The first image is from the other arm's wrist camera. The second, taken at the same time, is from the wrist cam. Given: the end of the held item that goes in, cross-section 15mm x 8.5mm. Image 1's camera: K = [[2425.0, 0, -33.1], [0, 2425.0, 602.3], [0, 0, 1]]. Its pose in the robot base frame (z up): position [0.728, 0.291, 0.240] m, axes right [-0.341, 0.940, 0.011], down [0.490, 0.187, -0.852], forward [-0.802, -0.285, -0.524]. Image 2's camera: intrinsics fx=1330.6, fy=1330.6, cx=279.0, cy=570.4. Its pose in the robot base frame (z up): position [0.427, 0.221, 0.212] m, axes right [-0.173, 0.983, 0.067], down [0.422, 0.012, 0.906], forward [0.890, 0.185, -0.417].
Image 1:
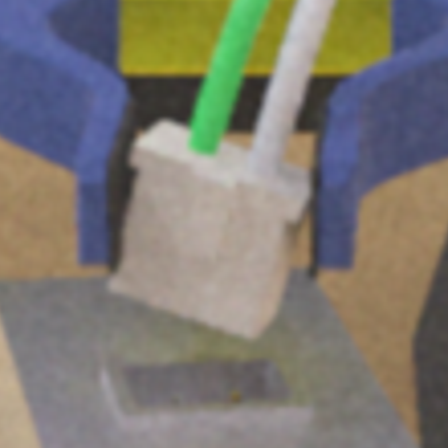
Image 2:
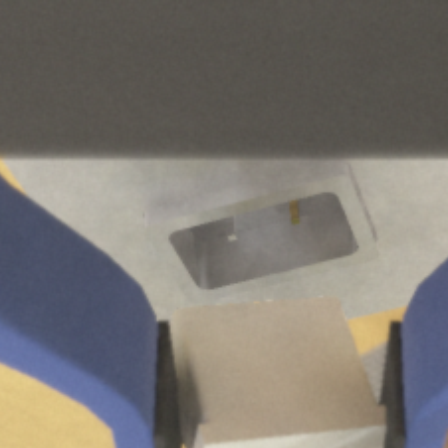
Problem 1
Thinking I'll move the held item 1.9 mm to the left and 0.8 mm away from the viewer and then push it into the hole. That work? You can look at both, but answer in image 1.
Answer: No. That move goes the wrong way. Tilt the held item's back end 11° to the left and 2° toward the viewer, pivoting on its leading end. Twist it 29° anticlockwise, as seen from its back end. Move the held item 1.9 mm to the right and 0.8 mm away from the viewer. Then push it straight in.
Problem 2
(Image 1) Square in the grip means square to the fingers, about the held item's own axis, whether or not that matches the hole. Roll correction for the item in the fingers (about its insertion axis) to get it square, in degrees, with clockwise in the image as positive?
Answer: -11°
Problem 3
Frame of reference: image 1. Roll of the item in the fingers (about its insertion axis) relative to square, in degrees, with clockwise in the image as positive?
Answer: 11°
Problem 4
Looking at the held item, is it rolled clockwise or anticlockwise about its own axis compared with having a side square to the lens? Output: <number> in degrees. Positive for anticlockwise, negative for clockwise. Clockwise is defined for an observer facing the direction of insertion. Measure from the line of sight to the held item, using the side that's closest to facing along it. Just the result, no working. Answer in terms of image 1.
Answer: -11
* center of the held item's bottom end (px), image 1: (191, 302)
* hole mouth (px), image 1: (206, 382)
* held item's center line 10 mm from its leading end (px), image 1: (219, 205)
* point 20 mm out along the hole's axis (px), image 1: (219, 189)
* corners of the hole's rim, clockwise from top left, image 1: (119, 365), (273, 358), (296, 399), (136, 407)
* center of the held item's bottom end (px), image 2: (249, 332)
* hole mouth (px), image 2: (264, 243)
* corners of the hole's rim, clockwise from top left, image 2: (164, 233), (335, 189), (361, 252), (200, 292)
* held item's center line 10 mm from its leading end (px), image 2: (279, 423)
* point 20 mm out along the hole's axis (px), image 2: (279, 435)
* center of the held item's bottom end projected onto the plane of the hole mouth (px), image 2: (243, 251)
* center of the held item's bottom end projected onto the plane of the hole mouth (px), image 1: (186, 385)
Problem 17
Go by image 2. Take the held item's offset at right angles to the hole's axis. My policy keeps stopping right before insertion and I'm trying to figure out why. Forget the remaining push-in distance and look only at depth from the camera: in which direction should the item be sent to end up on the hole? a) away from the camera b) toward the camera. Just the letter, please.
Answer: b
